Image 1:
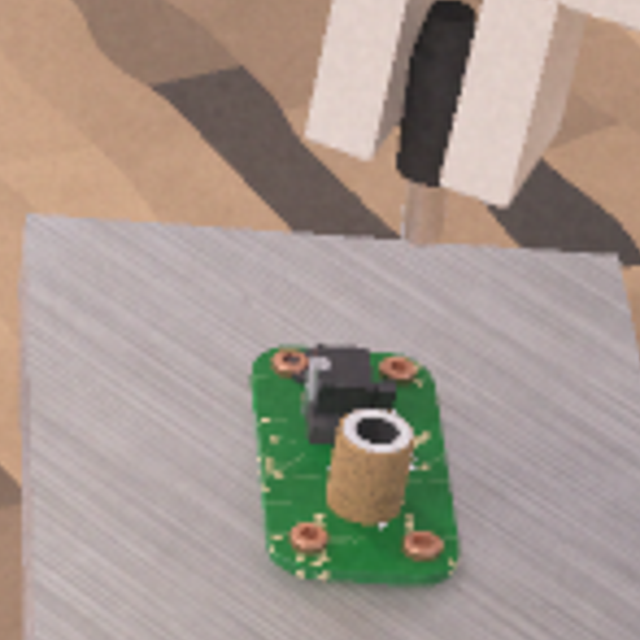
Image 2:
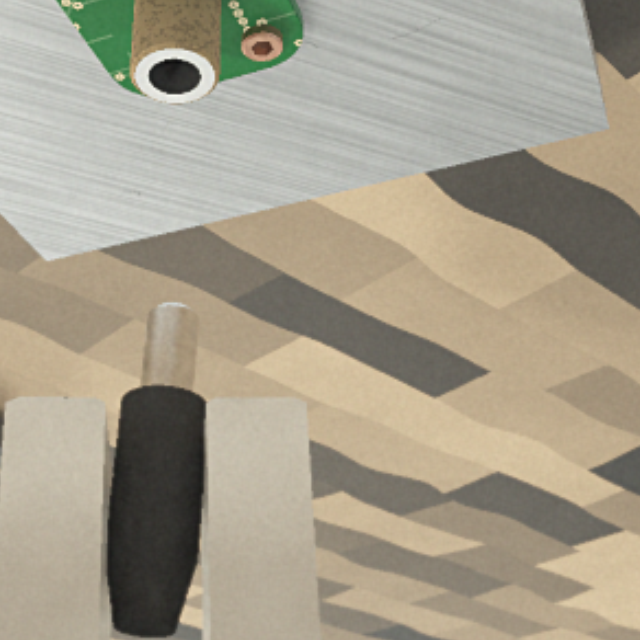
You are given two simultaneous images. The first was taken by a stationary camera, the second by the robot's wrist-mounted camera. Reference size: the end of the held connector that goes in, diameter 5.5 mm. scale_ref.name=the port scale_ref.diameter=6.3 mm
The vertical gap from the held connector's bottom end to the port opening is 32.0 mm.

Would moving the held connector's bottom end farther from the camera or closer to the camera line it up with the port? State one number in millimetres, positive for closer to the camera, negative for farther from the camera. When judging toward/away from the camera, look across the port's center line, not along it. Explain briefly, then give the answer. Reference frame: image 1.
Image 1: tip at [420, 239], port at [377, 431]
Image 2: tip at [174, 312], port at [174, 76]
Let g be the gap along the axis, d the offset away from image 1's camera, and s the offset to the right in image 1
s ≈ 0.8 mm
In image 1 it looks 25.4 mm out along the axis: 0.8 g + 0.59 d = 25.4
In image 2 it looks 24.1 mm out along the axis: 0.75 g - 0.64 d - 0.17 s = 24.1
Solving: g = 32.0 mm, d = -0.4 mm
=> -0.4

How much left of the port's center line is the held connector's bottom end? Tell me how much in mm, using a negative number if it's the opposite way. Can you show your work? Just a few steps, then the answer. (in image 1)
Tip at [420, 239], port at [377, 431]
Gap along the axis ≈ 32.0 mm
Pushed straight in, it lands at [382, 434]
Its miss has a component of 5.9 px right
Scale that way ≈ 7.39 px/mm
Offset = 5.9 / 7.39 = 0.8 mm
=> -0.8

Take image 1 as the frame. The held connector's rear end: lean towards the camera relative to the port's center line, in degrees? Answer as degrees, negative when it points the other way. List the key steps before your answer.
Tip at [420, 239]
30 mm back along its center line: [448, 38]
If it were straight, that would be at [459, 41]
The difference has a component of 1.5 px farther from the camera
At about 4.15 px/mm, that's 1.5 / 4.15 = 0.4 mm
Its rear end leans asin(0.4 / 30) = 1° that way, so its tip points closer to the camera
=> -1

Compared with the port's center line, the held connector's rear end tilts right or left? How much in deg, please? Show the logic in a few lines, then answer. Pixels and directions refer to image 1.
Tip at [420, 239]
30 mm back along its center line: [448, 38]
If it were straight, that would be at [459, 41]
The difference has a component of 11.6 px left
At about 8.03 px/mm, that's 11.6 / 8.03 = 1.4 mm
Its rear end leans asin(1.4 / 30) = 3° that way, so its tip points right
=> left, 3 deg
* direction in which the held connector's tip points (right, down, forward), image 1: [-0.04, 0.76, 0.65]
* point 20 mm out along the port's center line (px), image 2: [169, 216]
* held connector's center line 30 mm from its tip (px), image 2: [148, 587]
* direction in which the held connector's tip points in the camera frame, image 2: [0.08, -0.87, 0.49]
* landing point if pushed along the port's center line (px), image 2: [182, 78]
